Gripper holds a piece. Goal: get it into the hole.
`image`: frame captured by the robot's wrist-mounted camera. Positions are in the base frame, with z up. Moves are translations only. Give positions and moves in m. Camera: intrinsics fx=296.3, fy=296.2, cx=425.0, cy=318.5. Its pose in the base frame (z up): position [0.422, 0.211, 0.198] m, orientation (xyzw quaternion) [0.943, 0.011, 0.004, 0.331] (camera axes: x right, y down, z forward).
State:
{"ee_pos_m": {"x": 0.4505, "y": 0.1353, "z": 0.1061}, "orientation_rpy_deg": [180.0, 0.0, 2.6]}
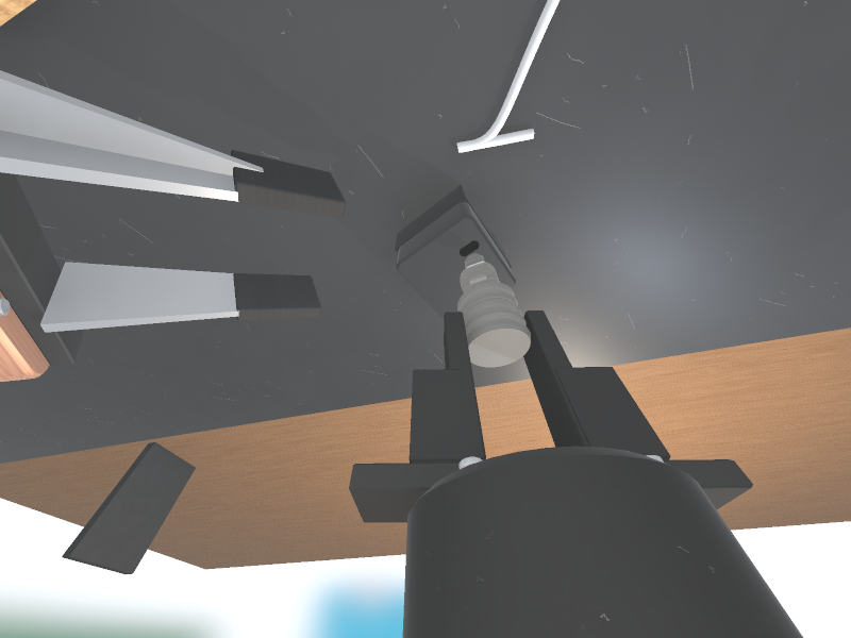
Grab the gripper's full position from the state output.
{"x": 0.4505, "y": 0.1353, "z": 0.1061}
